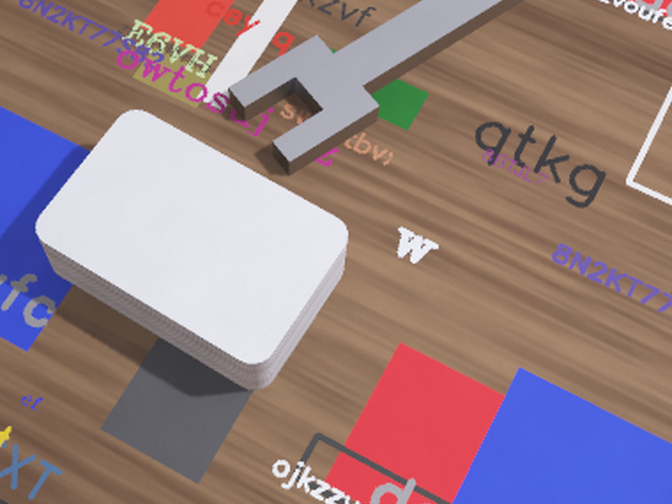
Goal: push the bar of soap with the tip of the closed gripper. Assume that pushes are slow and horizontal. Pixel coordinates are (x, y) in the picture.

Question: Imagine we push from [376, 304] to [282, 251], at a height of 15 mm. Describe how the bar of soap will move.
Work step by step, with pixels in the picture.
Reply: In the picture, it goes mostly left.
The center of mass is at [194, 247].
The push's line passes above the center of mass.
Pushing left, above the center of mass, turns it counterclockwise.
Answer: It slides, and turns counterclockwise by about 10° (seen from above).
